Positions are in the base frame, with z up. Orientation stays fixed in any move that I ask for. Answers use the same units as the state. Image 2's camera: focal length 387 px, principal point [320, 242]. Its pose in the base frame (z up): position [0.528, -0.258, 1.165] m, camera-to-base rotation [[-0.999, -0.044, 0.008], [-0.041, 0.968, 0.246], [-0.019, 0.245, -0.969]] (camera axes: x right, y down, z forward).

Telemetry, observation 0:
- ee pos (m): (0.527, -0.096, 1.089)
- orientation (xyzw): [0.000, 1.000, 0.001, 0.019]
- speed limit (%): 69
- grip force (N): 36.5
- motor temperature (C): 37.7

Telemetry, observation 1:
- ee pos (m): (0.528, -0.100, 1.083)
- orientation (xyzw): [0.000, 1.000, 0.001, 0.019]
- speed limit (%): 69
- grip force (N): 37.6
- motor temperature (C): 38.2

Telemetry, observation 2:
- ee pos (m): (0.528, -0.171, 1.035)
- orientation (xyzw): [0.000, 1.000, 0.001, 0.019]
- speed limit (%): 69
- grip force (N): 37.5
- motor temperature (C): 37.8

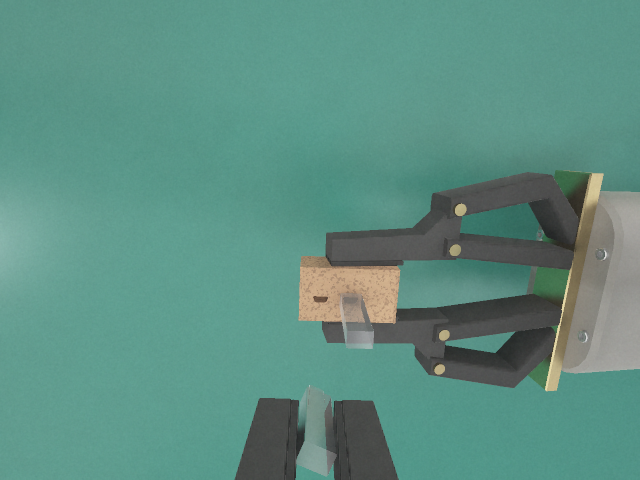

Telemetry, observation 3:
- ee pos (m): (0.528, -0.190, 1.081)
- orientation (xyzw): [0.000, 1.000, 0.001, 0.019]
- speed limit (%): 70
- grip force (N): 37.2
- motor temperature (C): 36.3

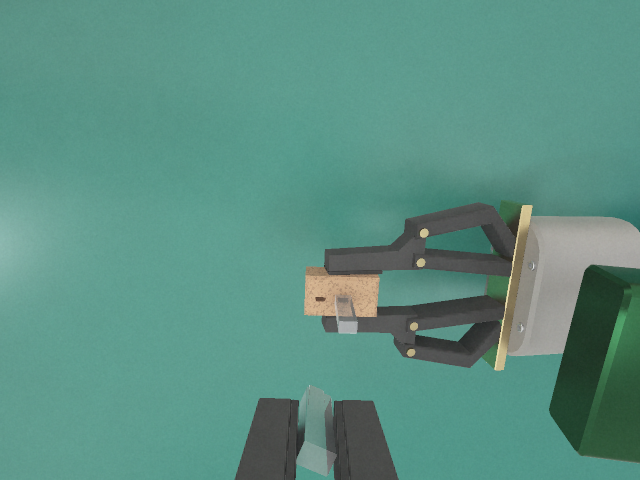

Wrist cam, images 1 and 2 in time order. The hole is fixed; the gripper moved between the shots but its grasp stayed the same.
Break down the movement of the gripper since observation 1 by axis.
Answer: (0.000, -0.090, -0.002)
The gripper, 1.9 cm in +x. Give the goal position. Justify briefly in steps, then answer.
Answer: Now at (0.528, -0.190, 1.081)
Move by (0.019, 0.000, 0.000)
x: 0.528 + 0.019 = 0.547
y: -0.190 + 0.000 = -0.190
z: 1.081 + 0.000 = 1.081
So: (0.547, -0.190, 1.081)
